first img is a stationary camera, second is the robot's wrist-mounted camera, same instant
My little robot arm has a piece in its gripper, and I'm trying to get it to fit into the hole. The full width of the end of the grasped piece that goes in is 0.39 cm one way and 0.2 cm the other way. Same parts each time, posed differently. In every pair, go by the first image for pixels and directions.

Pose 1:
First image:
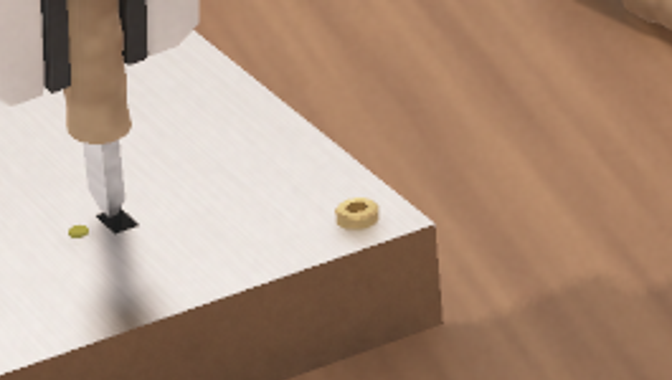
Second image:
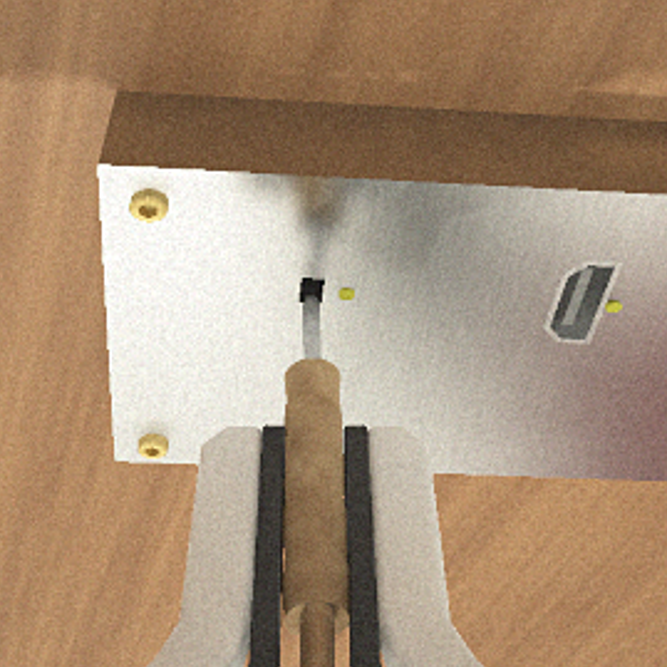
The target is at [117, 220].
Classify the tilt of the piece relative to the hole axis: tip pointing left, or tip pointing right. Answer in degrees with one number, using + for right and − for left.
-2
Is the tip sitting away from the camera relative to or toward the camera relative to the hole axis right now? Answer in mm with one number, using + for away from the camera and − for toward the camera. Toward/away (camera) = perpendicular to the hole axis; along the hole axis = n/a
2
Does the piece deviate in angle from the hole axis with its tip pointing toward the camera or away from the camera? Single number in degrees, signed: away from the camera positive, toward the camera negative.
5
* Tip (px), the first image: [108, 211]
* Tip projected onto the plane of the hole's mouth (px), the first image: [108, 213]

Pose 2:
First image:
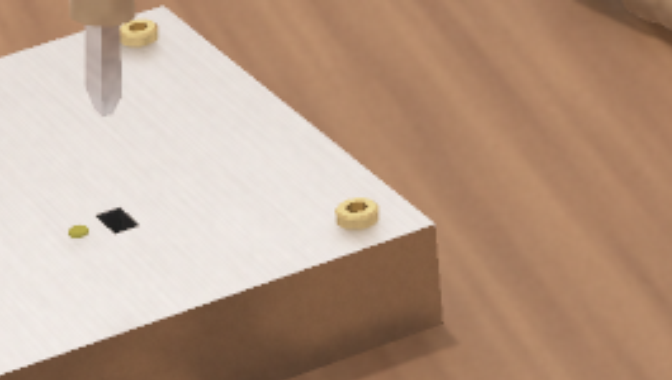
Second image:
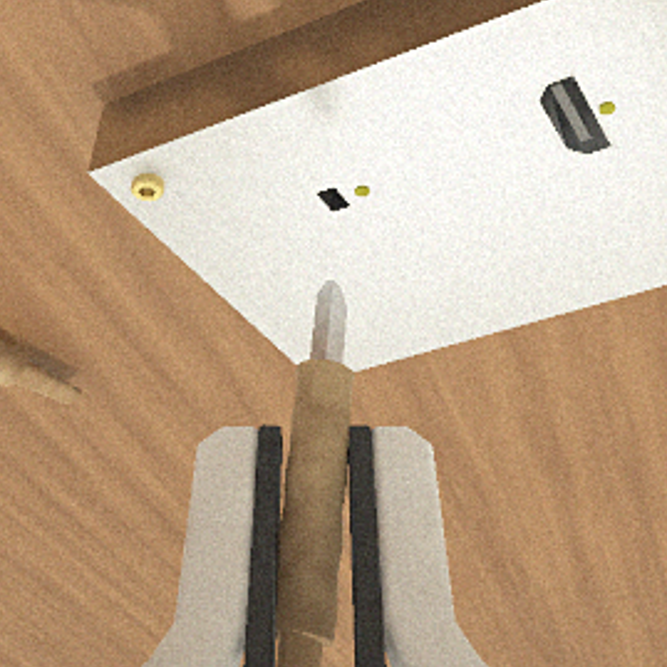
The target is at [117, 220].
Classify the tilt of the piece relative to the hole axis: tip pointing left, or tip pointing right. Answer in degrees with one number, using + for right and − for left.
-7
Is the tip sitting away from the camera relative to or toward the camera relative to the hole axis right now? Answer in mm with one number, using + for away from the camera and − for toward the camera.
-2
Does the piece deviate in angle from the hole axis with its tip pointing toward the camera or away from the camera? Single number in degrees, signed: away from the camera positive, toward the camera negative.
-4
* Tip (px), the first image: [103, 112]
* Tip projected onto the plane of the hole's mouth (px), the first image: [119, 227]

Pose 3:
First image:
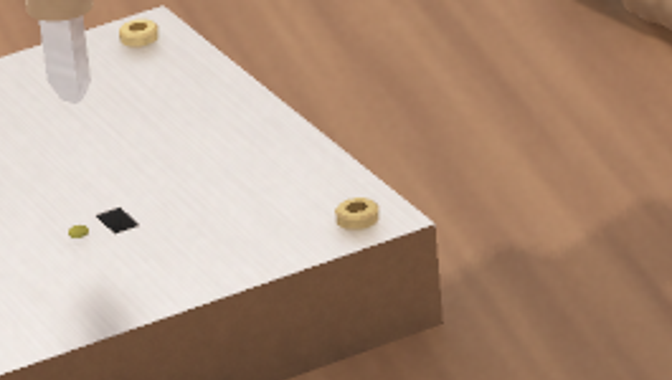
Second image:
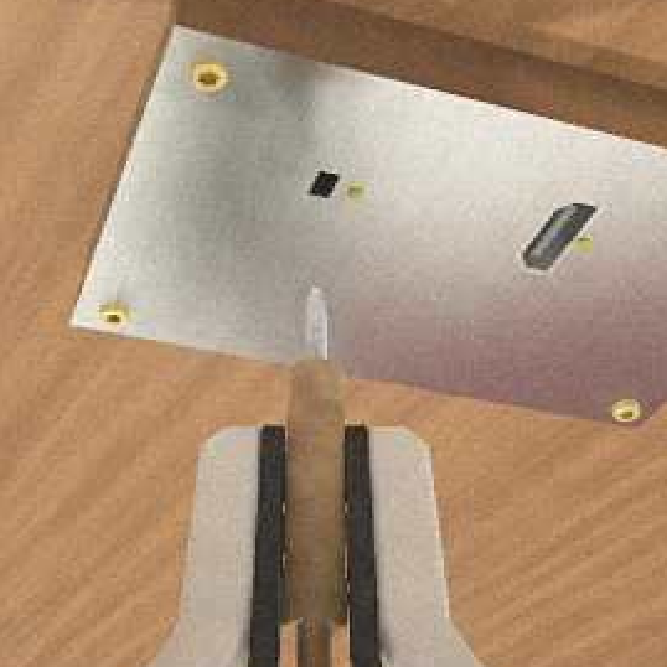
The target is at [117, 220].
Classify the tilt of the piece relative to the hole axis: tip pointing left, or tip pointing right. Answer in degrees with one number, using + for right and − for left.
-1
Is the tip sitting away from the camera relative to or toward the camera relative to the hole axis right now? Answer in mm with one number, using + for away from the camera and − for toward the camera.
5
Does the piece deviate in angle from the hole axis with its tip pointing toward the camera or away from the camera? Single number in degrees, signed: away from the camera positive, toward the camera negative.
0
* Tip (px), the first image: [71, 99]
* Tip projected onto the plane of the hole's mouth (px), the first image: [86, 201]

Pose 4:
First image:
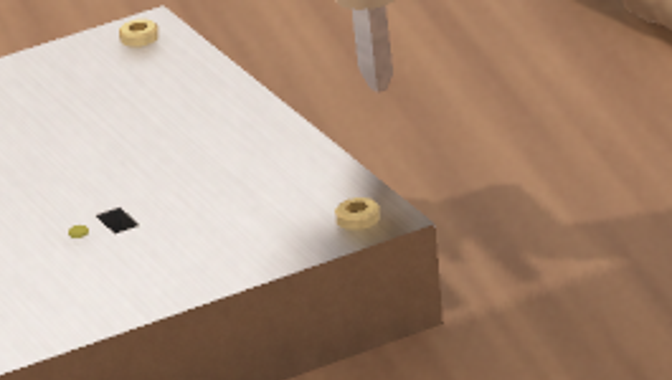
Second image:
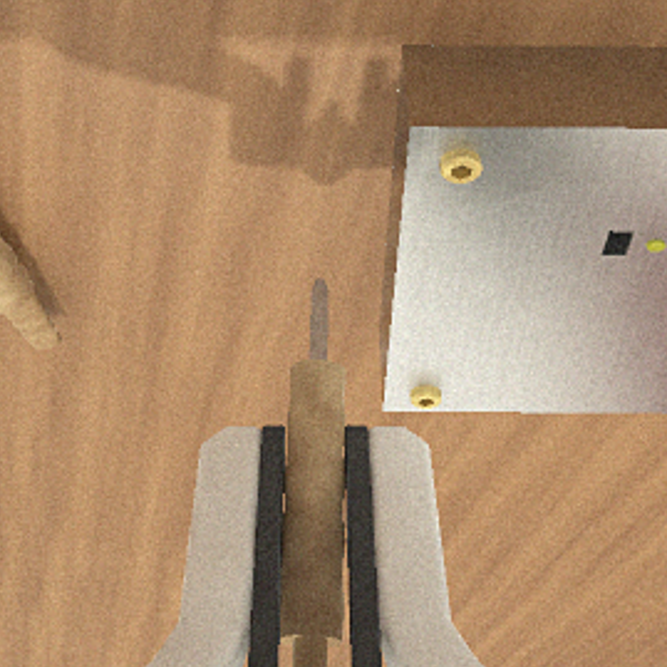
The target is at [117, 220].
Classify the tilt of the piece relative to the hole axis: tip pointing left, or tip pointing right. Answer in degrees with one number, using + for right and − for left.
1
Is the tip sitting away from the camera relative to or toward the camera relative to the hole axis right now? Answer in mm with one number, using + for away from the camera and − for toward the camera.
21
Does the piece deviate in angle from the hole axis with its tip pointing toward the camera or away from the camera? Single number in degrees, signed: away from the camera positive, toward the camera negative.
-6
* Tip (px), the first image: [377, 89]
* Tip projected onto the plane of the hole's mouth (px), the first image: [378, 91]

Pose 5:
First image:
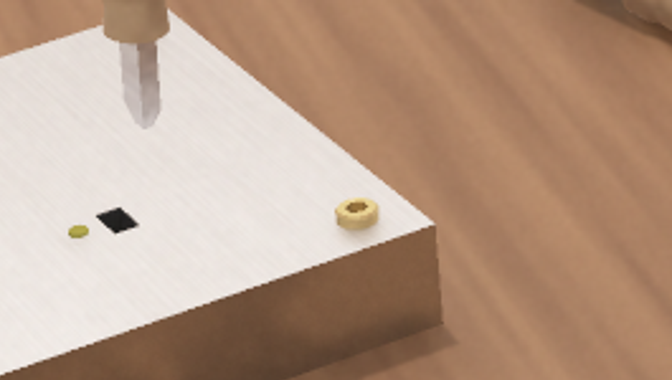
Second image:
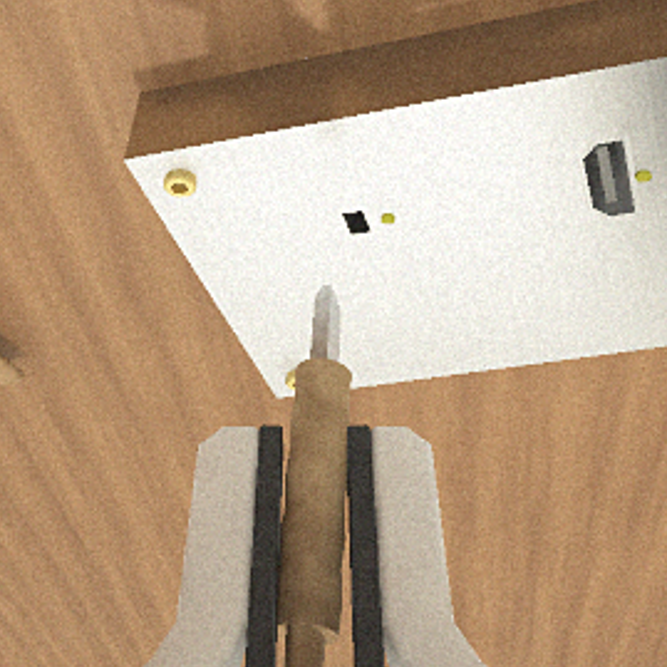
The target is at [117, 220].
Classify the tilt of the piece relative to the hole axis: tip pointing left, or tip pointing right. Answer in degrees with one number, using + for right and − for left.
-3
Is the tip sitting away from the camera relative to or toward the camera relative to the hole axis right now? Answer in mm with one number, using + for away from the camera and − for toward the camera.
-3
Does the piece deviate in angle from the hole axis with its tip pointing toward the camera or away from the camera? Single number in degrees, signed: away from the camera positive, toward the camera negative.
-1
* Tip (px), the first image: [143, 124]
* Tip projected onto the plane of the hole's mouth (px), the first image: [158, 230]

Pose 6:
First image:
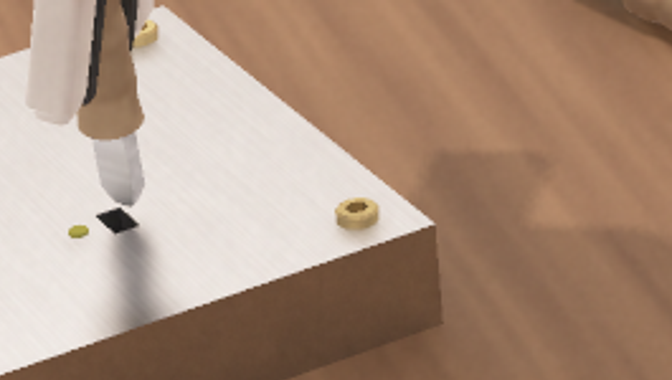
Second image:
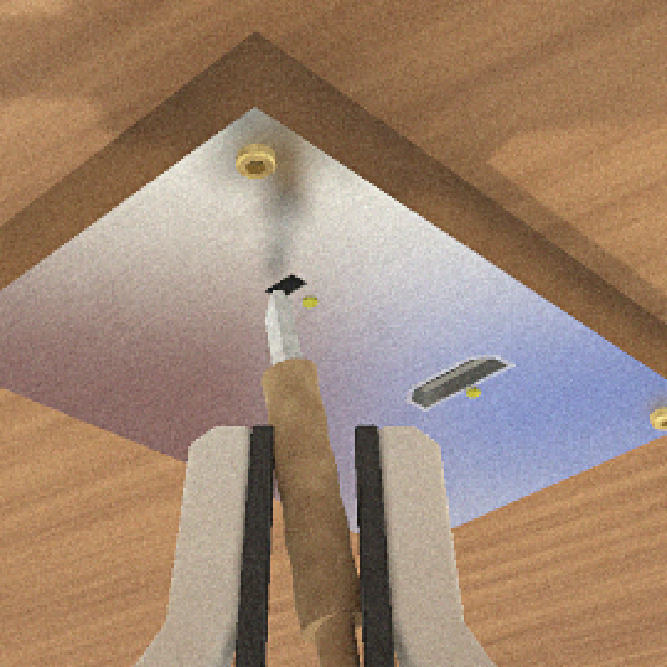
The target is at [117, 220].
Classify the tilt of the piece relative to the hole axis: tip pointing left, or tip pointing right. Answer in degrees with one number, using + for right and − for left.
2
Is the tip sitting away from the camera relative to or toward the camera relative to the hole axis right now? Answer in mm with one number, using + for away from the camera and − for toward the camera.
1
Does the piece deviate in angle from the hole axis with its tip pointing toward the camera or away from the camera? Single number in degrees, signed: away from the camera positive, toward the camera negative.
8
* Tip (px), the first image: [126, 202]
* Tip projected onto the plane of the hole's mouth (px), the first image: [128, 214]
